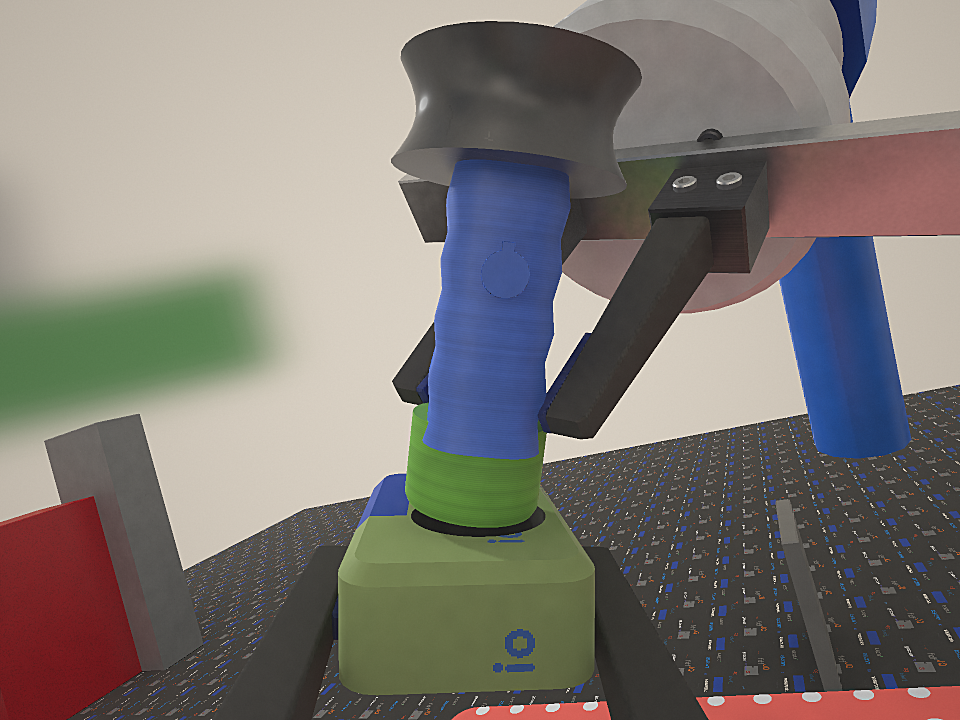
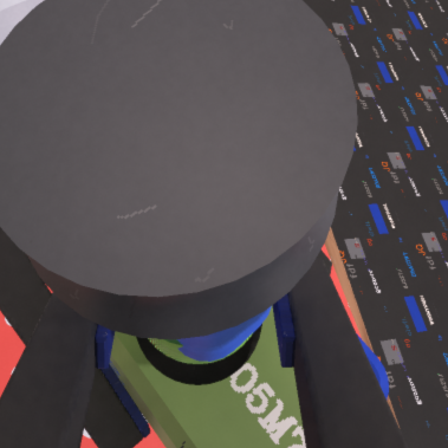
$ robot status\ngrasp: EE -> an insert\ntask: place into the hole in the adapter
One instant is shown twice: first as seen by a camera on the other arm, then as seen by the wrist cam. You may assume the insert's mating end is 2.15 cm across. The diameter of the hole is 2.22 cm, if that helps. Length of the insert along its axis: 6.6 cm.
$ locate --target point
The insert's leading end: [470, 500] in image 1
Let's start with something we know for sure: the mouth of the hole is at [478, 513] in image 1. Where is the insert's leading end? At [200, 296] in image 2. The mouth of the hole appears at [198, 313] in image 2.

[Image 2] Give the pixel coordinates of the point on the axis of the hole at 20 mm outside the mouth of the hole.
[211, 279]
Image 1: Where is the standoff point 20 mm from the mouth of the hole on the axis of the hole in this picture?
[478, 392]
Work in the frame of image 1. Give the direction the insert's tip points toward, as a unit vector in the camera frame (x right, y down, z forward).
[-0.11, 0.99, 0.12]
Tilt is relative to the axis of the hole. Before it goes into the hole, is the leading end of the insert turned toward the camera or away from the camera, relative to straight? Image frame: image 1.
away
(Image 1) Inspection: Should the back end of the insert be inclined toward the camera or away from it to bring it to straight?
The back end should be inclined 5° away from the camera.
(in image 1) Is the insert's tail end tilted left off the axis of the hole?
No
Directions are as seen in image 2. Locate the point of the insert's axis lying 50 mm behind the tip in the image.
[178, 171]
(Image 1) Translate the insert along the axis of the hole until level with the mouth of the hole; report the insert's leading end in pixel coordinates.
[470, 516]
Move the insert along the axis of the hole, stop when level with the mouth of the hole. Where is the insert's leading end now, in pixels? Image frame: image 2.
[198, 300]
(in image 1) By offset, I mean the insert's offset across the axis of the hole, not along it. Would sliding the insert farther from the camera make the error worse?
No
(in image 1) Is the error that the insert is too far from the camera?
No
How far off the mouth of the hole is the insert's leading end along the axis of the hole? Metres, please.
0.0027 m
